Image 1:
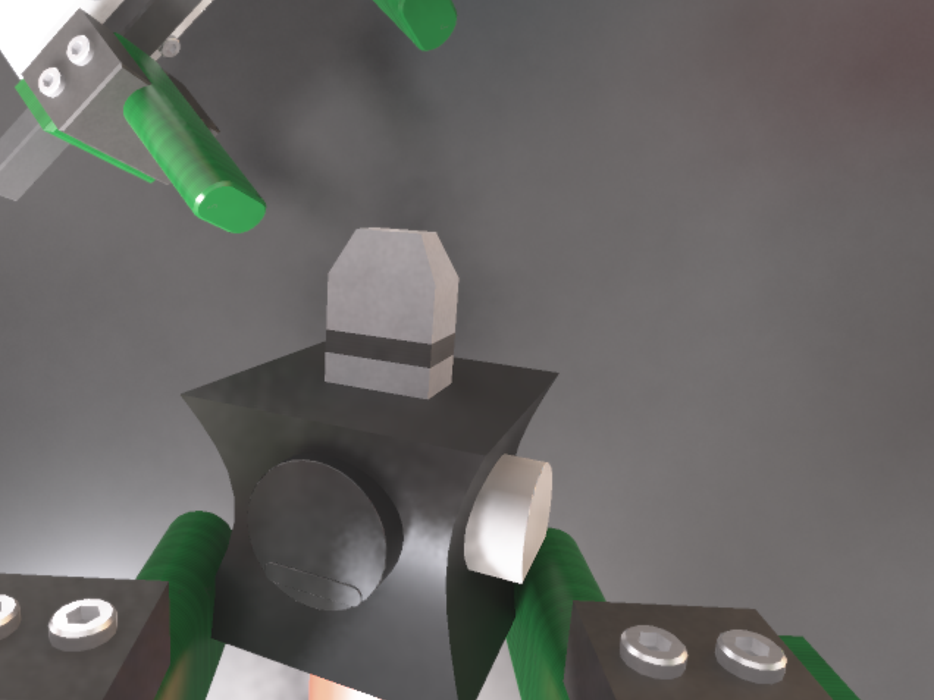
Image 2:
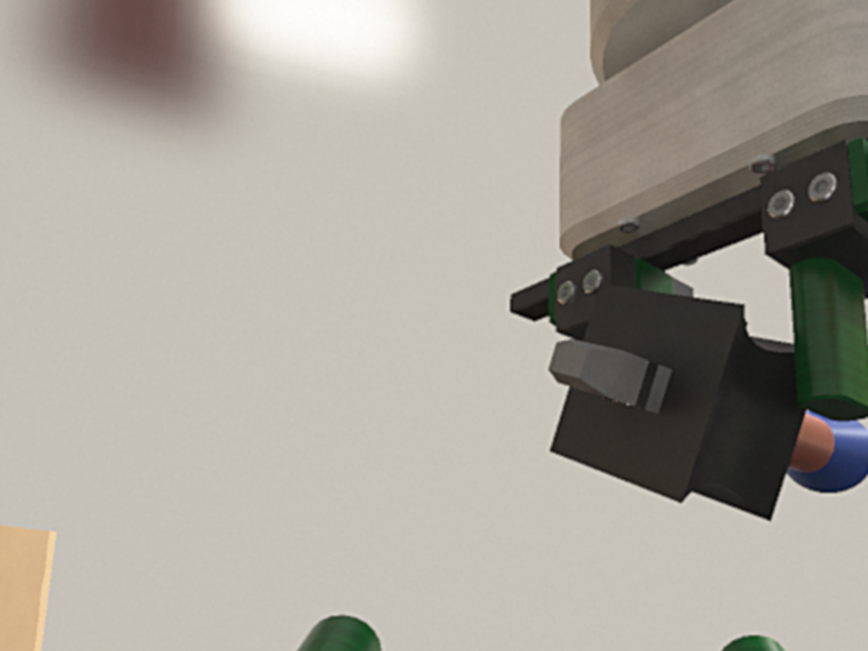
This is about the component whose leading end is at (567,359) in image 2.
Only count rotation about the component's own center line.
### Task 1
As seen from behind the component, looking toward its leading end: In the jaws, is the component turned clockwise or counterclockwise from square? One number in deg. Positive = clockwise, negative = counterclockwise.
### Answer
-23.8

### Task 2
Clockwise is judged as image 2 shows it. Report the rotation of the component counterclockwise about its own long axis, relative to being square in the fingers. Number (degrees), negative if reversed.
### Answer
-23.8

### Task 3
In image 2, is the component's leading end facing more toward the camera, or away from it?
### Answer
toward

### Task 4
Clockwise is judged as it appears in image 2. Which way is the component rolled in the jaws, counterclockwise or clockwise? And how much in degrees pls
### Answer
23.8° clockwise

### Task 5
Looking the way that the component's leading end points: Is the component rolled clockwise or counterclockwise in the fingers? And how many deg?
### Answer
23.8° counterclockwise
